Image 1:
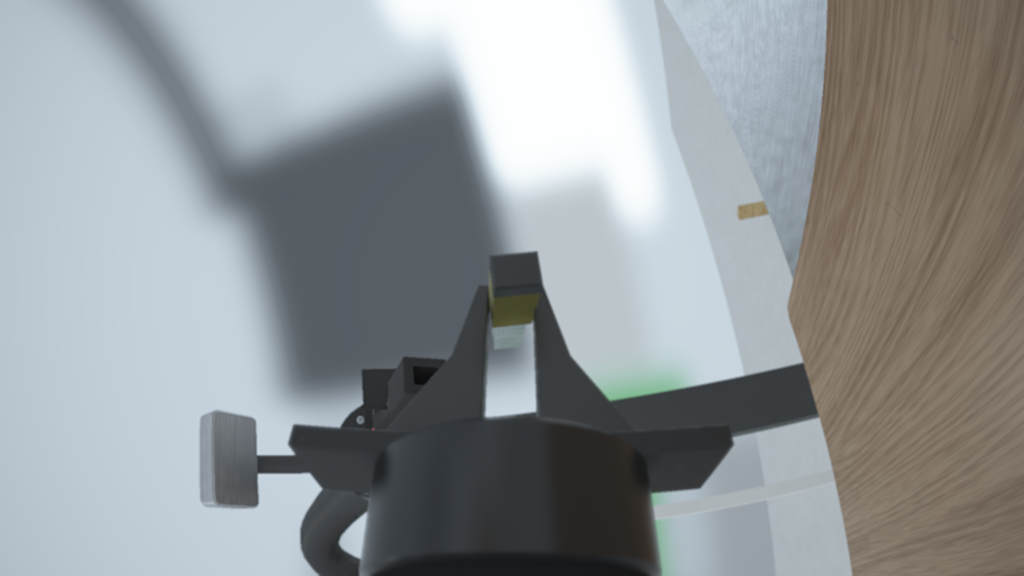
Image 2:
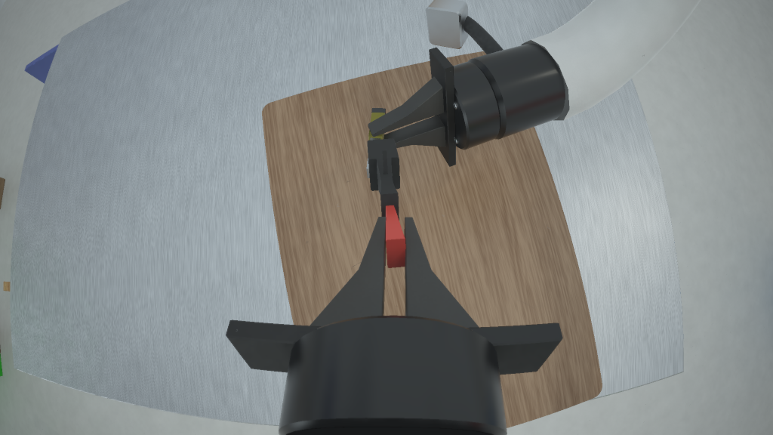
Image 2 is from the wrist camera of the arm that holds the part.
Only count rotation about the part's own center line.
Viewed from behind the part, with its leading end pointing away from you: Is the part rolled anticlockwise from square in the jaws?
Yes
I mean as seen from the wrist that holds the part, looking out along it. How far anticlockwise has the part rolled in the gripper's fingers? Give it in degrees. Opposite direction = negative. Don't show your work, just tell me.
2
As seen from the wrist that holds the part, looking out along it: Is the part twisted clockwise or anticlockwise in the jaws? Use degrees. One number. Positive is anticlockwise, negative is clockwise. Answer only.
2
